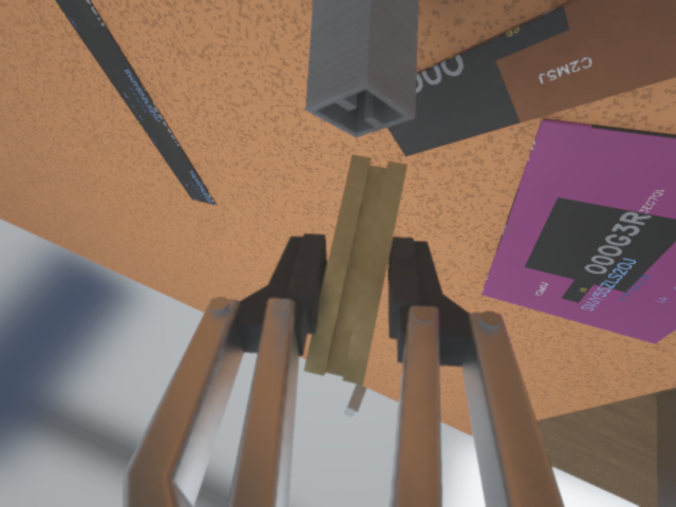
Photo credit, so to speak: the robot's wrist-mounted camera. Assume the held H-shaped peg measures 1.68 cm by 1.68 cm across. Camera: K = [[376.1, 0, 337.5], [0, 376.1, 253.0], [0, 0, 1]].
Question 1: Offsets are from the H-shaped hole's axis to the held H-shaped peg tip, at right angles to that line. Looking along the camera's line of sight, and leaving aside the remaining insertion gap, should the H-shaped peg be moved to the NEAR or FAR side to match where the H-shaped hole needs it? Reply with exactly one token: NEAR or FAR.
NEAR
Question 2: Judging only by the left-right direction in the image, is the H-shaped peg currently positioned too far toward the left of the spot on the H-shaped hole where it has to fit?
No
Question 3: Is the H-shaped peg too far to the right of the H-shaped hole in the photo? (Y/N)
Y
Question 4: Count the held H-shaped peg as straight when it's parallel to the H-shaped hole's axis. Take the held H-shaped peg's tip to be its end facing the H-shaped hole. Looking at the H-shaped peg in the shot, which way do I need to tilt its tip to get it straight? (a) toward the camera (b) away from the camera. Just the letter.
a
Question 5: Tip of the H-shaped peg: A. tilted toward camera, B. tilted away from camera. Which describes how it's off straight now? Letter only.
B
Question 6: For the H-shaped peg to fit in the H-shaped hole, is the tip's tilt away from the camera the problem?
Yes
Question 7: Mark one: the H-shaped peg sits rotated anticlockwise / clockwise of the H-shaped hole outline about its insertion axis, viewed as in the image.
clockwise
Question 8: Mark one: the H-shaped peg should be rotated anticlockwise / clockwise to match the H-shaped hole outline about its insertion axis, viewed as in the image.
anticlockwise
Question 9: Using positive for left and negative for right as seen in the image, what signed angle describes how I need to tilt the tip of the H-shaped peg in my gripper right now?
9.1°
